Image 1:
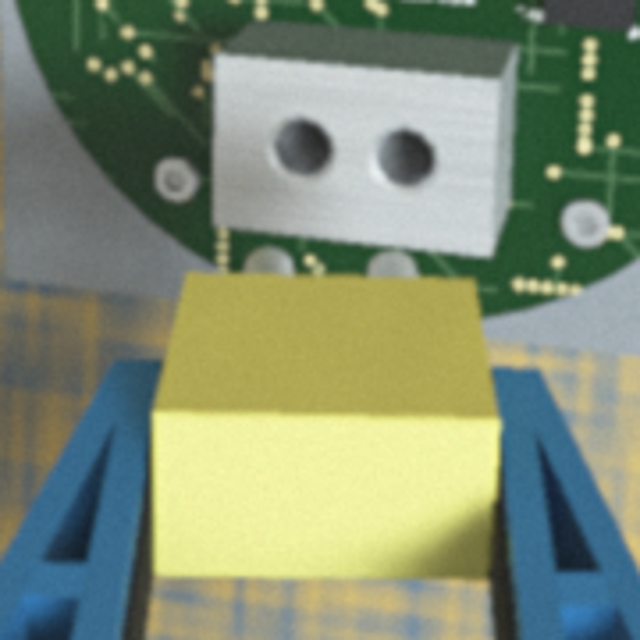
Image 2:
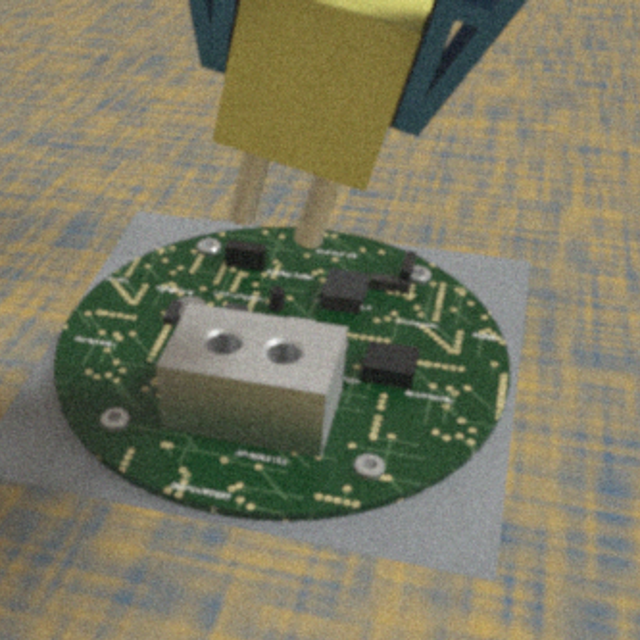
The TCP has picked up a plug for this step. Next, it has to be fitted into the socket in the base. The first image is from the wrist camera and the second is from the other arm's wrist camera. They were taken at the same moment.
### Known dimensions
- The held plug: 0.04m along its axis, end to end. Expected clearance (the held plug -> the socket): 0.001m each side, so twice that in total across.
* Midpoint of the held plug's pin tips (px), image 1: (330, 271)
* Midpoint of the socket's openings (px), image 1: (352, 155)
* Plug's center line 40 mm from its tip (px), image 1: (324, 497)
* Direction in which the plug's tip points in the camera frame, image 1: [-0.02, -0.20, 0.98]
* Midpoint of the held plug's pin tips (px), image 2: (274, 228)
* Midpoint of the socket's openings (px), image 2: (253, 346)
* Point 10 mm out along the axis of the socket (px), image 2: (253, 303)
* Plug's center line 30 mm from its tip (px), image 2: (322, 59)
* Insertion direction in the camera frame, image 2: [0.04, 0.71, 0.71]
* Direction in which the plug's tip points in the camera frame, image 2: [-0.17, 0.65, 0.74]
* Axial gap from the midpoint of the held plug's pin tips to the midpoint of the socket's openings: 27.6 mm
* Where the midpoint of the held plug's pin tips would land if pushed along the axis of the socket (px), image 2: (271, 355)
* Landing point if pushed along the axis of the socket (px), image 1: (386, 174)
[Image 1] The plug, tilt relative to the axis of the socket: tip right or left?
Left
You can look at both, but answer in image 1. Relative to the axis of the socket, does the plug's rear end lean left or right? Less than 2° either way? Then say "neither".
Right
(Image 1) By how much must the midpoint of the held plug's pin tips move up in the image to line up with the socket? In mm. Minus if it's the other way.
2.0
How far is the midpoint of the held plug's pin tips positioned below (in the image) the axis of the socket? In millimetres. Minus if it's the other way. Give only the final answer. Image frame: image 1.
2.0
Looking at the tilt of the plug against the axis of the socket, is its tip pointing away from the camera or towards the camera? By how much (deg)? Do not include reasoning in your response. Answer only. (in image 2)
Away, 3.1°
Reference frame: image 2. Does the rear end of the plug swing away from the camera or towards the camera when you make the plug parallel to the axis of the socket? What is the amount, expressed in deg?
Away, 3.1°
